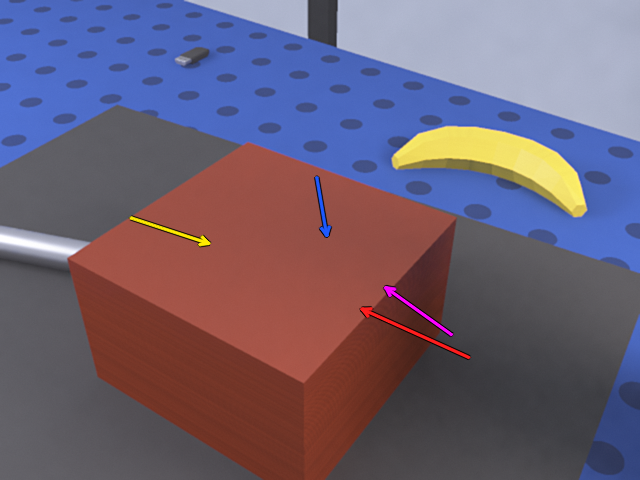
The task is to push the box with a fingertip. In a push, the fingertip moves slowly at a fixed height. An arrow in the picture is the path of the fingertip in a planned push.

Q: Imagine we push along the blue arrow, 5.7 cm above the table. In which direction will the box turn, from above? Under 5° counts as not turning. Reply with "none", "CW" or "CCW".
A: CW
